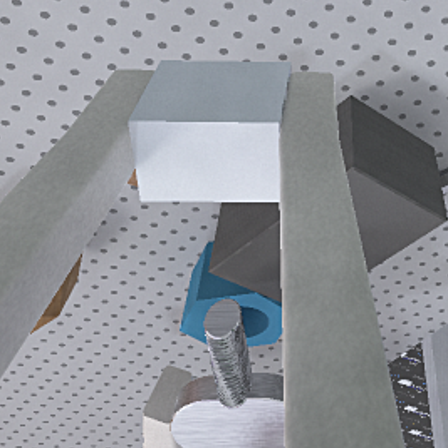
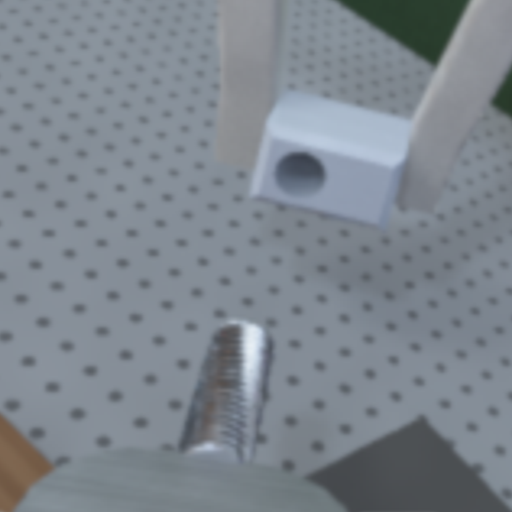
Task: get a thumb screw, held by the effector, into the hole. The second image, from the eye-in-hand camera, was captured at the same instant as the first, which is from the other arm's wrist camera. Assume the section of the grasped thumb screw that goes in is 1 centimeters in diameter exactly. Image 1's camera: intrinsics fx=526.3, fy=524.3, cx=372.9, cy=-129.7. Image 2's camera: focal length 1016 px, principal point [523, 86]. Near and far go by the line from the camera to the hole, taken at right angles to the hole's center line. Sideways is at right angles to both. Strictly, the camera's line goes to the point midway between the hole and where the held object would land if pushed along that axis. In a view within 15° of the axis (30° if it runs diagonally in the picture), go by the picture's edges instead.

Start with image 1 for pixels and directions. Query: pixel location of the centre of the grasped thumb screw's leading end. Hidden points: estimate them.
[222, 317]
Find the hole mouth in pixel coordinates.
[198, 172]
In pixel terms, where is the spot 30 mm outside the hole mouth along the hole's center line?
[208, 264]
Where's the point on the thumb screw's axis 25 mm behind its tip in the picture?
[233, 377]
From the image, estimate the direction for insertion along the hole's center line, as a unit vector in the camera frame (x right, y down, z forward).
[0.03, -0.94, -0.33]
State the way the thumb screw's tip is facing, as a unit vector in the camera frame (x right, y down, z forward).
[-0.04, -0.95, -0.32]
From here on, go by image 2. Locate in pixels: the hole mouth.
[300, 175]
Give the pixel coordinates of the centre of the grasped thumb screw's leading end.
[242, 345]
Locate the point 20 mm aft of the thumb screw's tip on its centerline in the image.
[221, 428]
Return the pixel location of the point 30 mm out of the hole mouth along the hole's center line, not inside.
[273, 243]
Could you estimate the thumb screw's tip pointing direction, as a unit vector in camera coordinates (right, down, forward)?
[-0.12, -0.32, 0.94]
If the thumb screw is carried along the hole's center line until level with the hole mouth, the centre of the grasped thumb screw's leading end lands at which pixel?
[299, 192]
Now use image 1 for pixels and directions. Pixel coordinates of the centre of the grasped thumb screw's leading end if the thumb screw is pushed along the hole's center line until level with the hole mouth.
[206, 157]
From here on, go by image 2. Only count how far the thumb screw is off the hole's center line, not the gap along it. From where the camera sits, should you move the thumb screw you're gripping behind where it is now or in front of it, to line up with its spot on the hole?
In front
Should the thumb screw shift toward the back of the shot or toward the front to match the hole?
Toward the front
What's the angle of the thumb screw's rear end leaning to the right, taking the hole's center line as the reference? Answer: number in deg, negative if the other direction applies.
4
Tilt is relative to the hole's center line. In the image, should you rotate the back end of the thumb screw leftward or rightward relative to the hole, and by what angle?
Leftward, 4°
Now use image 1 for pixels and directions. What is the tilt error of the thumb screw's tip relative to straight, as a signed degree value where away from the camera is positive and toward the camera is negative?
+2°
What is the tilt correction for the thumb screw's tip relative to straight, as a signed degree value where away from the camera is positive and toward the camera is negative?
-2°
